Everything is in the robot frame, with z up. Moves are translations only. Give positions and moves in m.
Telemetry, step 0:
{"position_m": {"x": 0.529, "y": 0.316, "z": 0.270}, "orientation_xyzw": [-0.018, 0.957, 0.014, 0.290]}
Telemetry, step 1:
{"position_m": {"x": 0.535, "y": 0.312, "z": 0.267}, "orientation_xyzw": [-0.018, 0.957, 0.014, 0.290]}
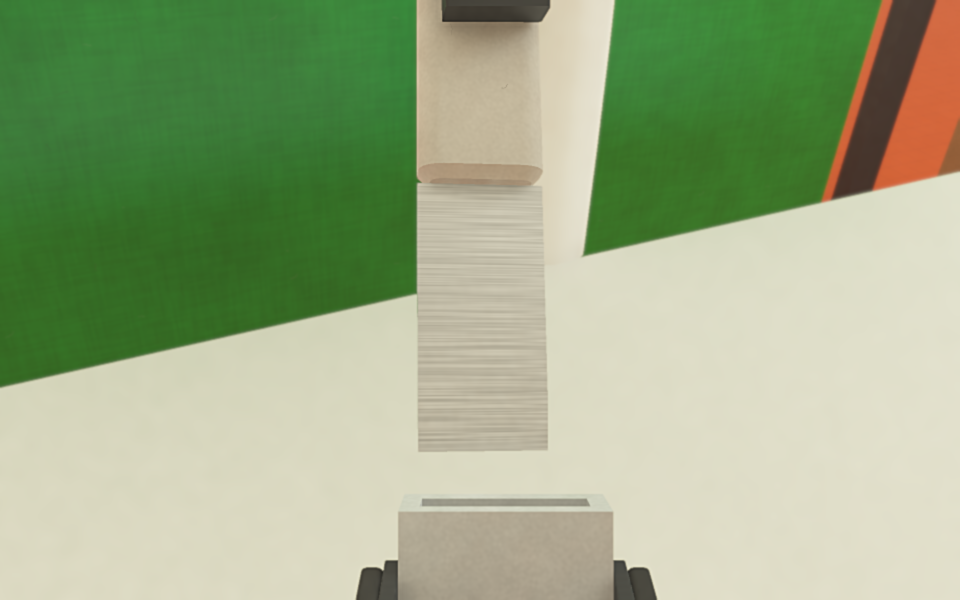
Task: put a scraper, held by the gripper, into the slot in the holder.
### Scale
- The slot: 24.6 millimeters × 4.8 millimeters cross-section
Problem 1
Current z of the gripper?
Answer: 0.267
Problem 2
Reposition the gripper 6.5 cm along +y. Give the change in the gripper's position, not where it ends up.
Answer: {"x": 0.000, "y": 0.065, "z": 0.000}
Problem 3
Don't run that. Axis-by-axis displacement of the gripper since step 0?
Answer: {"x": 0.006, "y": -0.004, "z": -0.003}
